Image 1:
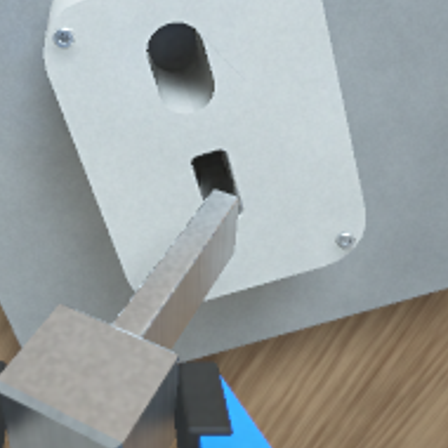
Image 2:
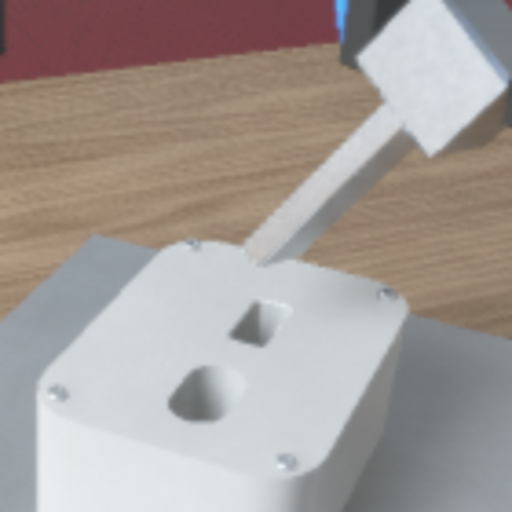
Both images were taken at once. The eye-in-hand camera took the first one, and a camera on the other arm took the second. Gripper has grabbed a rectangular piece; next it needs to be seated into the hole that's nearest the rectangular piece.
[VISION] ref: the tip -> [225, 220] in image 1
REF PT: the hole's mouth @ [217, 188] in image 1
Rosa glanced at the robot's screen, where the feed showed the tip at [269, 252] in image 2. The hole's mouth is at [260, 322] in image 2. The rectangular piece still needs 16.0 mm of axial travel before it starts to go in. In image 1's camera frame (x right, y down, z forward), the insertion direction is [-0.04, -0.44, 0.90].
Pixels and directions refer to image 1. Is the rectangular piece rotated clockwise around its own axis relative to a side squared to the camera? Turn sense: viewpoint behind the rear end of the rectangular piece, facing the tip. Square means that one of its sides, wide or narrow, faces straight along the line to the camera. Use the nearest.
No

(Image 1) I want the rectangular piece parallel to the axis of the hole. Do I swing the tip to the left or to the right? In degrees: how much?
Left, 35°

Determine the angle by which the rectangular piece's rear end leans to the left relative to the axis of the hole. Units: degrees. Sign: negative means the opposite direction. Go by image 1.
35

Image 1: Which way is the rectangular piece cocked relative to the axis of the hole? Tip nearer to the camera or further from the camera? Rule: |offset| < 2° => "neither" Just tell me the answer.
neither

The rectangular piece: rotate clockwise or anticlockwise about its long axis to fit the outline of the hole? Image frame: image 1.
Anticlockwise

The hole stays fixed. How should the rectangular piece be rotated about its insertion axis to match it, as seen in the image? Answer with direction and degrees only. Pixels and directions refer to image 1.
counterclockwise 20 degrees

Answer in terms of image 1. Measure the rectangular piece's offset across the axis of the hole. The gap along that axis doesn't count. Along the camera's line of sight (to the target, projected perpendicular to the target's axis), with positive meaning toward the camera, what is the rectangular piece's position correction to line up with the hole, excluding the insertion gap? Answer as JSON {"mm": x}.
{"mm": -2}

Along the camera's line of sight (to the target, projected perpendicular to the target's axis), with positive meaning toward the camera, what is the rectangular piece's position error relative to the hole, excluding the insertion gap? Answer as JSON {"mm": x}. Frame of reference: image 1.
{"mm": 2}
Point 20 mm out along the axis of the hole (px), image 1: [233, 236]
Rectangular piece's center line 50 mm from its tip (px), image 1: [85, 420]
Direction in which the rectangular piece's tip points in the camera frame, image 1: [0.50, -0.55, 0.67]
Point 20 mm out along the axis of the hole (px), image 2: [271, 229]
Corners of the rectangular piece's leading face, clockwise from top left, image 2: [242, 249], [282, 238], [295, 256], [255, 267]
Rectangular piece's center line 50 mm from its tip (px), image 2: [467, 60]
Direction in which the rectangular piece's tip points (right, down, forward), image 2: [-0.55, 0.49, 0.68]
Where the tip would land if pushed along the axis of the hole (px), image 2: [260, 326]
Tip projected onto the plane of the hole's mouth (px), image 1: [212, 182]
